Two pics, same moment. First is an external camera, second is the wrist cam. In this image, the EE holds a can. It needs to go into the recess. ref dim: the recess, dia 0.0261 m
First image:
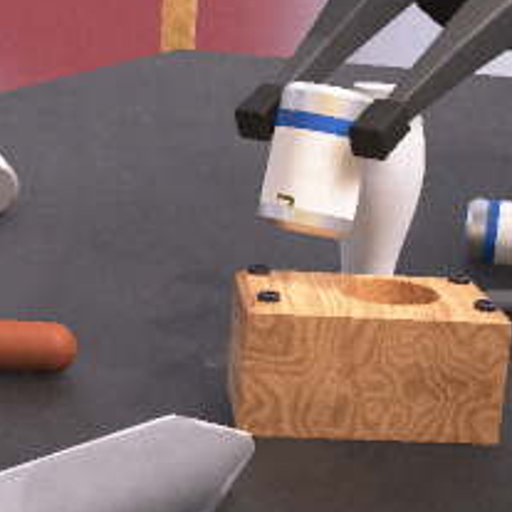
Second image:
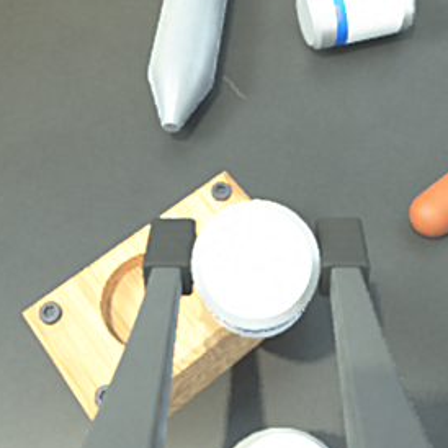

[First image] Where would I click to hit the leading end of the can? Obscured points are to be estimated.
(302, 231)

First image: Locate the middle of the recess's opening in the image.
(388, 291)

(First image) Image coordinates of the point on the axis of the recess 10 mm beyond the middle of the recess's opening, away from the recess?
(391, 253)

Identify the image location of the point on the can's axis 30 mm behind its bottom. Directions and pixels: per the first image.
(325, 118)

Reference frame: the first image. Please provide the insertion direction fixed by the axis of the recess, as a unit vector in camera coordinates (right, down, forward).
[-0.06, 0.97, 0.24]

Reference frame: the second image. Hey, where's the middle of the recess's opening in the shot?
(151, 299)

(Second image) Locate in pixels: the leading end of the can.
(256, 284)

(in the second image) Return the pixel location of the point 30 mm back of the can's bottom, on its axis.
(256, 267)

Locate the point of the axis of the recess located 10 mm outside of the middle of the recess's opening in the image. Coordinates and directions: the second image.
(146, 285)

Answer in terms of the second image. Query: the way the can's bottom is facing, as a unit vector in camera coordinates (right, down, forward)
[0.00, 0.33, 0.94]

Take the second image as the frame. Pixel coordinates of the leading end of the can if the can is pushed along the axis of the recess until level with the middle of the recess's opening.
(256, 299)

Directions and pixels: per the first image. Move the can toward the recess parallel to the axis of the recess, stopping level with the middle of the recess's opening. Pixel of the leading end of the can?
(299, 271)

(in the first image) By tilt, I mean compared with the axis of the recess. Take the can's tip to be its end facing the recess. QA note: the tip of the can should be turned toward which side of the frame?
Right

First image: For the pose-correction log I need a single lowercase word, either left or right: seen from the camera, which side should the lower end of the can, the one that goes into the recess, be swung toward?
right

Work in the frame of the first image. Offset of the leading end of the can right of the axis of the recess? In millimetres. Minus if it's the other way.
-23.3

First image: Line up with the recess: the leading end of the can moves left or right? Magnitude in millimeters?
right, 23.3 mm

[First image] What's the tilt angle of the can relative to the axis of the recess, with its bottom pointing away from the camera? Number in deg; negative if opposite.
-12

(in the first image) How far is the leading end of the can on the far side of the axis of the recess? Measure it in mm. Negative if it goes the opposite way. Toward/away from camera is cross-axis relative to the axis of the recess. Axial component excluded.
12.6

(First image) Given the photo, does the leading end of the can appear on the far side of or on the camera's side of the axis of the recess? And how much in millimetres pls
far side, 12.6 mm
